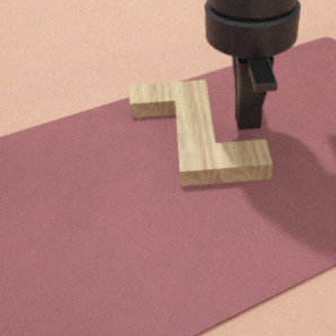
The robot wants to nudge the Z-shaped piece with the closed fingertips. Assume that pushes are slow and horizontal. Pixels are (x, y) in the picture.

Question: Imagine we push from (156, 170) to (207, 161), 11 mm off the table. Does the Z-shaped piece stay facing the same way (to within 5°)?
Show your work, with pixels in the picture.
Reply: In the picture, it goes mostly right.
The center of mass is at (194, 127).
The push's line passes below the center of mass.
Pushing right, below the center of mass, turns it counterclockwise.
Answer: No
